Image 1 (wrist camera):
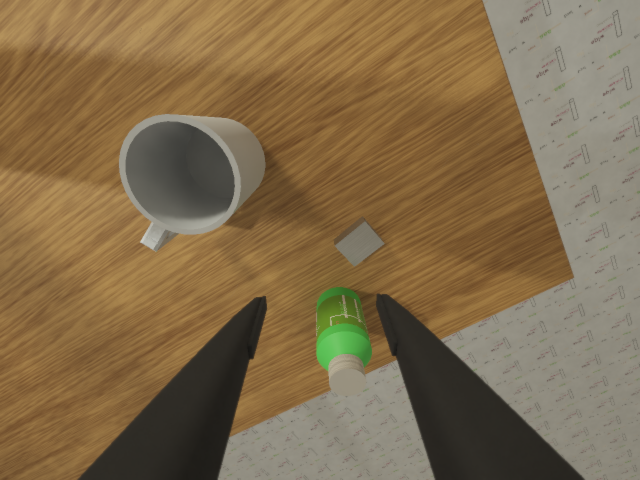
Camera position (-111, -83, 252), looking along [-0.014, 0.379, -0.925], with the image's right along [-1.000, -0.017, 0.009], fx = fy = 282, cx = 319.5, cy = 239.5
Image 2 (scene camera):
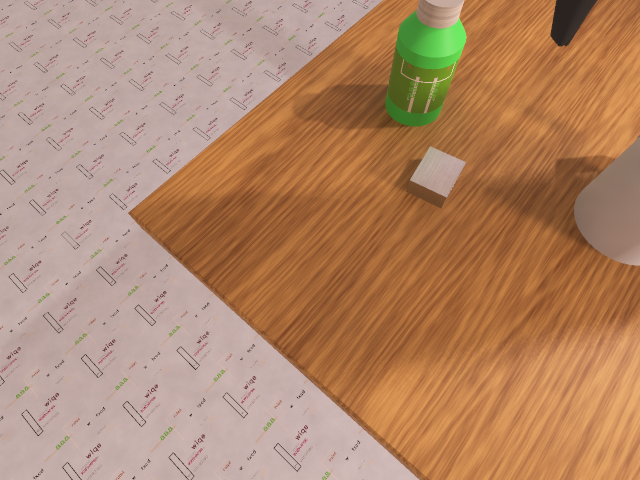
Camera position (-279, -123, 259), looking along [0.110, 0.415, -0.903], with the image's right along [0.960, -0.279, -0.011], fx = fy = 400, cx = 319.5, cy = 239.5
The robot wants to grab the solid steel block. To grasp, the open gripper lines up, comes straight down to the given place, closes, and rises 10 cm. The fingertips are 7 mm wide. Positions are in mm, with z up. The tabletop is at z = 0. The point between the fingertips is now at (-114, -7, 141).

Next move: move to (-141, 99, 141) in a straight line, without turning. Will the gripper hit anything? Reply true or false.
false
